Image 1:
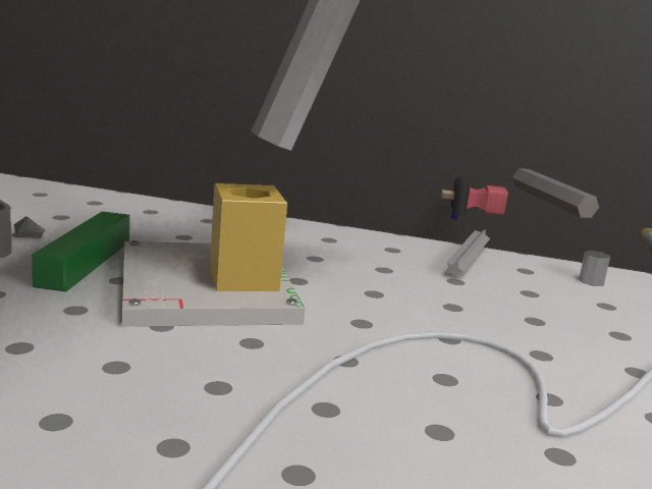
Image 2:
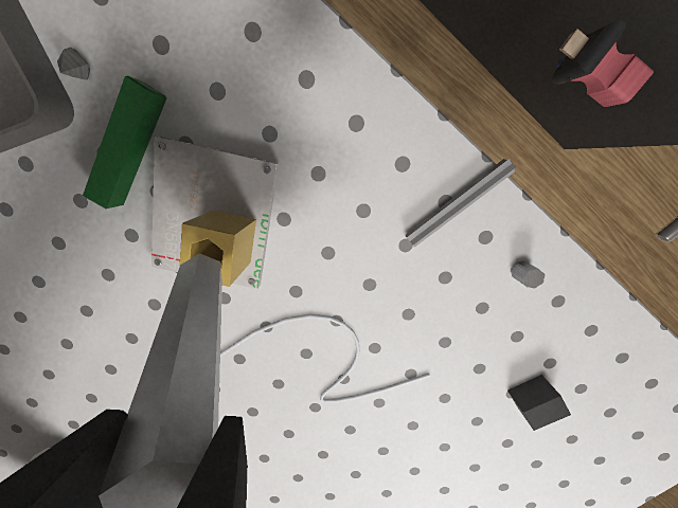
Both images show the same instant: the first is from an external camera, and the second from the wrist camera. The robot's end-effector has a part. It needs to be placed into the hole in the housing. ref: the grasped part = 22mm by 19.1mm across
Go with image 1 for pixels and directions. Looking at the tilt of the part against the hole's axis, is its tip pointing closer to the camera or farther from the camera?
closer
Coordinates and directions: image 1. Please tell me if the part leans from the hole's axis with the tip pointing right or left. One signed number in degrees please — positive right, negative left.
-19.9
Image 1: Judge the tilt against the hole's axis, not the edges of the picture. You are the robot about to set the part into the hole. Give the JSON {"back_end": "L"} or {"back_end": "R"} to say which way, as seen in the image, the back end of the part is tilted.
{"back_end": "R"}
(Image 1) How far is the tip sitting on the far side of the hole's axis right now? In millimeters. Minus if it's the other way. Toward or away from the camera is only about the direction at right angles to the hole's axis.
3.1
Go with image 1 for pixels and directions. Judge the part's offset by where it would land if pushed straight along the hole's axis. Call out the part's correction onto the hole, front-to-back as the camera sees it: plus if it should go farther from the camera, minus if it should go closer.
-3.1 mm
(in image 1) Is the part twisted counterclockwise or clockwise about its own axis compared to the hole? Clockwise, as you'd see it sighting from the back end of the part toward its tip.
counterclockwise
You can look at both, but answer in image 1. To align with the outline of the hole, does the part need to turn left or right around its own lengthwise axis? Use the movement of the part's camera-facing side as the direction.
left
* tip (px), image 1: [271, 140]
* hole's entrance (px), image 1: [249, 192]
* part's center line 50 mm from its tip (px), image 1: [313, 46]
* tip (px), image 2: [201, 272]
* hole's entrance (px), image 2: [206, 256]
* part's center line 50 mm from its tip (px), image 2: [192, 326]
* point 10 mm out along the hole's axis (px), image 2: [198, 261]
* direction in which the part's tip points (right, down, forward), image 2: [-0.32, -0.36, 0.88]
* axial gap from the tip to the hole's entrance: 26.3 mm
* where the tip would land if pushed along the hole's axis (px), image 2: [221, 257]
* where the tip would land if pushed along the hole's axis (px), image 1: [267, 192]
